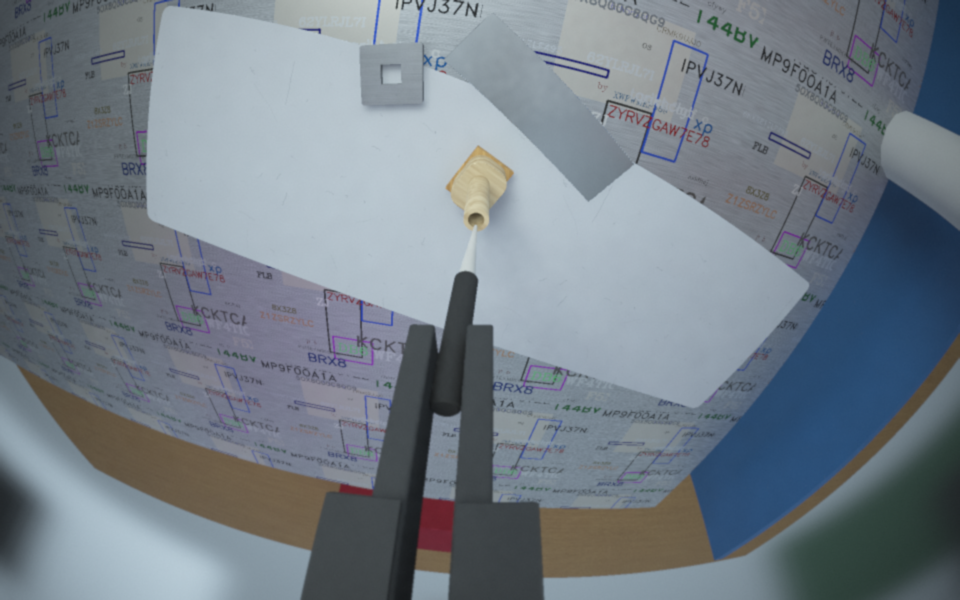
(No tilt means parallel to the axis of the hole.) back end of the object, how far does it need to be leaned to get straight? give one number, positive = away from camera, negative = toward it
-5°
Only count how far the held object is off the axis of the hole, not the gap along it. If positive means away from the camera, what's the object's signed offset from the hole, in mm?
+3.0 mm
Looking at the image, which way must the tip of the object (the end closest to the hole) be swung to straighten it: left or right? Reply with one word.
left
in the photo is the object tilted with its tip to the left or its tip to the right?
right
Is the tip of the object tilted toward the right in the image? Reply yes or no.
yes
